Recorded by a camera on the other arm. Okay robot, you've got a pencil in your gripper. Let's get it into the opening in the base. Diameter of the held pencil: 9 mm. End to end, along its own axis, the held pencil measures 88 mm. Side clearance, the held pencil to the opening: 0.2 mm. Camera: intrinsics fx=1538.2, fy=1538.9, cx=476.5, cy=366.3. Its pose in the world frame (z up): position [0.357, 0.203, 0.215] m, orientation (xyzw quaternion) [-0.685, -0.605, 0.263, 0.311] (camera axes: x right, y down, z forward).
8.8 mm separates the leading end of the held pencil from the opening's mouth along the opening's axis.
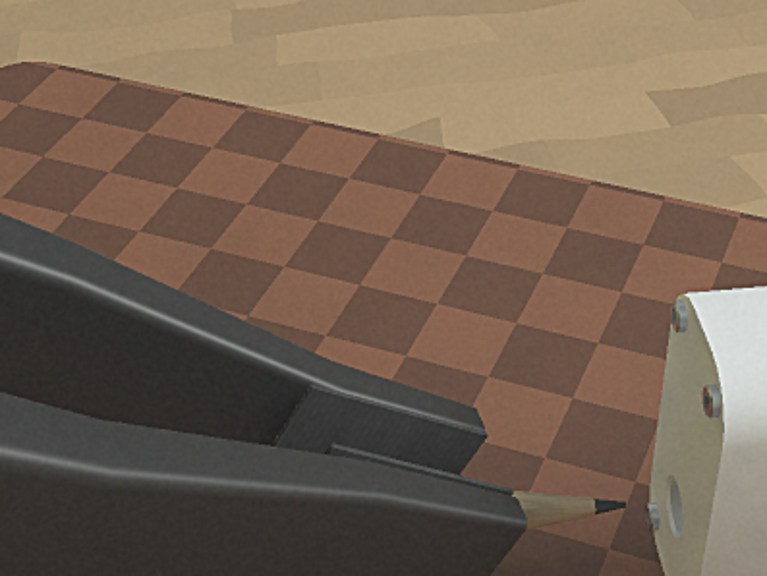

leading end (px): (625, 504)
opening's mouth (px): (674, 506)
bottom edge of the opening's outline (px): (677, 534)
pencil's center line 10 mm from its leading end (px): (565, 508)
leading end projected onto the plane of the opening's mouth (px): (677, 499)
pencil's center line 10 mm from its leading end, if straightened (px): (566, 510)
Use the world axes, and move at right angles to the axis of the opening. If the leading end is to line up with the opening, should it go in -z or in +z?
-z
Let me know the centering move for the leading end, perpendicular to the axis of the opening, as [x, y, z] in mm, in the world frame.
[-1.4, 0.0, -3.1]
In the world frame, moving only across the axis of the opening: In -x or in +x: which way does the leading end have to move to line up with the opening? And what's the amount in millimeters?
-x, 1.4 mm
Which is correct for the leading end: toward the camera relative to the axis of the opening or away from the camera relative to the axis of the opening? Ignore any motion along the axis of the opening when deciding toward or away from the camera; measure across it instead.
toward
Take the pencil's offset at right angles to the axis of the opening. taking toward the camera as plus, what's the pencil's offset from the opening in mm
+3.2 mm
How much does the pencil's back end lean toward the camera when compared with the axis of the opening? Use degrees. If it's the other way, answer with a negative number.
-3
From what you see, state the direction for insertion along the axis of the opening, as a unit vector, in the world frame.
[-0.02, 1.00, 0.00]
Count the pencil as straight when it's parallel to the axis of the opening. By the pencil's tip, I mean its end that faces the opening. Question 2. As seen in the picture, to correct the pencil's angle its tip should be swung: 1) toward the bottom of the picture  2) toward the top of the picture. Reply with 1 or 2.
2
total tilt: 4°
